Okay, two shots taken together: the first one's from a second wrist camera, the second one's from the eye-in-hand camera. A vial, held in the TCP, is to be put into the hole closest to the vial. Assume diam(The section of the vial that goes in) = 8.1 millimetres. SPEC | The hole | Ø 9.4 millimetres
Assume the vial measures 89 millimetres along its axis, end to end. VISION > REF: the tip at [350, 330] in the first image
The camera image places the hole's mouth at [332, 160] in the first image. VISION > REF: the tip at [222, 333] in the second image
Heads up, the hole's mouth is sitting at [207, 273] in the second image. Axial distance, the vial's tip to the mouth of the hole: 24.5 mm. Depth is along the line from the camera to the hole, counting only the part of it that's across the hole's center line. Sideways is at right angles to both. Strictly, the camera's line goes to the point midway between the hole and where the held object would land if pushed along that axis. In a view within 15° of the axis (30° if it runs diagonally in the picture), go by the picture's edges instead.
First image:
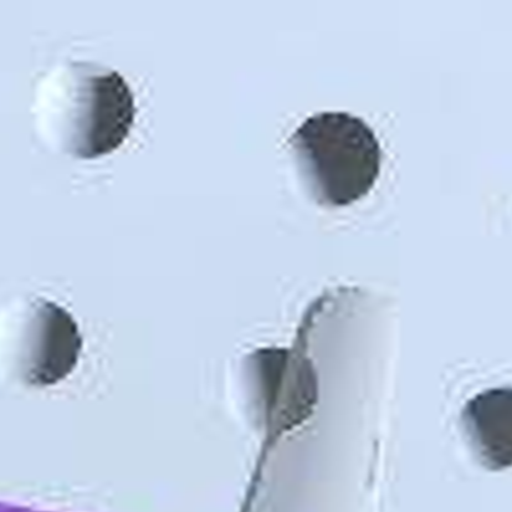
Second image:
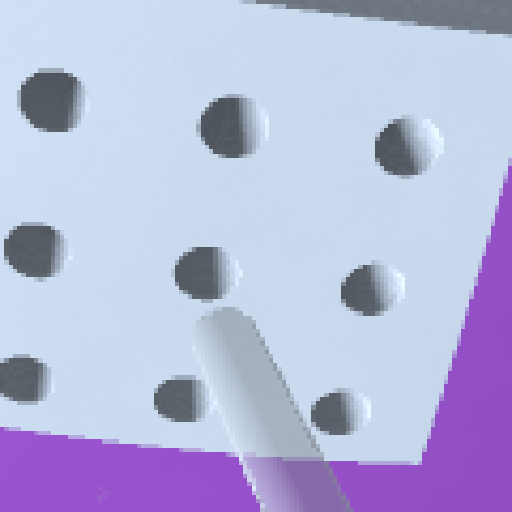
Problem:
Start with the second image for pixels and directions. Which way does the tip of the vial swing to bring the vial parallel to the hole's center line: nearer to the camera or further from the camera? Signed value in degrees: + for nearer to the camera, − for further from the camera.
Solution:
0
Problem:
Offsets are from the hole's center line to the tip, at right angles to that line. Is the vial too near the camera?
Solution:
Yes
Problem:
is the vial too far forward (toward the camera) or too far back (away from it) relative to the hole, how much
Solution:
too far forward, 7.8 mm
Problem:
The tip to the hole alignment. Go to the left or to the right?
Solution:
Left
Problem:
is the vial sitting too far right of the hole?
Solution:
yes
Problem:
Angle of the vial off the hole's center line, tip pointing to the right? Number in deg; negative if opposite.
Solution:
-12
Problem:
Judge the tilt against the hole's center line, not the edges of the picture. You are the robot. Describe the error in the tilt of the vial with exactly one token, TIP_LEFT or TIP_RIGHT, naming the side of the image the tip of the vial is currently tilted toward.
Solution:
TIP_LEFT
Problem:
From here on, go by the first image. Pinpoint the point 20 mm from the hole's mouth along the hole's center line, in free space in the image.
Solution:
[364, 221]
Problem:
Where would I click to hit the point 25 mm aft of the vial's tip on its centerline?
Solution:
[320, 467]
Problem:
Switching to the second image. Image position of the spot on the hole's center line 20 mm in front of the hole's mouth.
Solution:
[212, 360]
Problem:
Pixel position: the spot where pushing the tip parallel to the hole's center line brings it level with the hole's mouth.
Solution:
[214, 227]
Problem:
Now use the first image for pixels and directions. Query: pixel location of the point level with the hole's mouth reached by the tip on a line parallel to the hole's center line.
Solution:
[314, 239]
